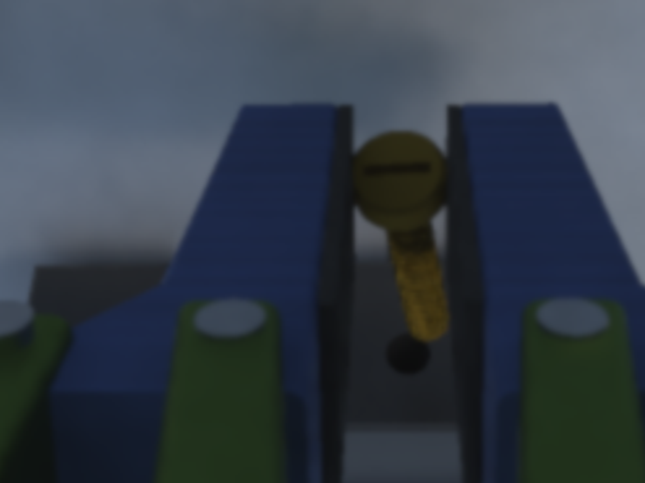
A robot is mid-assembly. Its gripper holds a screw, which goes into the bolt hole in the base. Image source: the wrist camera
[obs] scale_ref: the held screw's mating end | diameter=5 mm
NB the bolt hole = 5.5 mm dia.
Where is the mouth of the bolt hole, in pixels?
(408, 353)
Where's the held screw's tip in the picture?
(427, 321)
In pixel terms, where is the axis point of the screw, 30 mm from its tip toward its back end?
(400, 185)
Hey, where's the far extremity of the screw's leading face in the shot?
(427, 301)
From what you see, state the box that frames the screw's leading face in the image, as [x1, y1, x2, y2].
[406, 301, 448, 341]
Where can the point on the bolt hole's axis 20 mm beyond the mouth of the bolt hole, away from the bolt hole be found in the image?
(406, 269)
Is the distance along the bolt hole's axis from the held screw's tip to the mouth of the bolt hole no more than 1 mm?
no
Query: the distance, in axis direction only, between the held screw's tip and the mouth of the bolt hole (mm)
12.3 mm
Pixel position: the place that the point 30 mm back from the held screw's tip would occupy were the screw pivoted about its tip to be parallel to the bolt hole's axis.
(428, 172)
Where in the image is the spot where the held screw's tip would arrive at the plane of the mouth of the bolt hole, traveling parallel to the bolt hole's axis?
(427, 370)
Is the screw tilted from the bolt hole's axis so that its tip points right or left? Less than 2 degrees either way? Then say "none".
right
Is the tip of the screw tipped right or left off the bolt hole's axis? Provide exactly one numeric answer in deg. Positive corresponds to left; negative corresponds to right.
-5
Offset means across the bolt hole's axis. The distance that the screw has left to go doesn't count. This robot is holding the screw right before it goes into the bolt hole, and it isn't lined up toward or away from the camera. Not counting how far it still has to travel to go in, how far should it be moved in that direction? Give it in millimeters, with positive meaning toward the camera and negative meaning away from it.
-2.2 mm
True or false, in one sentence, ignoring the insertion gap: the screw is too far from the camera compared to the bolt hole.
False, it is not too far from the camera.
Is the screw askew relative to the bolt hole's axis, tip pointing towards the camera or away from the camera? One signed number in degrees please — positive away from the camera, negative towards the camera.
3
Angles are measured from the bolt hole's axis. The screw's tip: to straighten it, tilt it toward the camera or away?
Toward, by 3°.
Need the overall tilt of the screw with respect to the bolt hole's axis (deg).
6 degrees
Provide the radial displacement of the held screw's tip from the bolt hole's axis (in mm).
3.2 mm
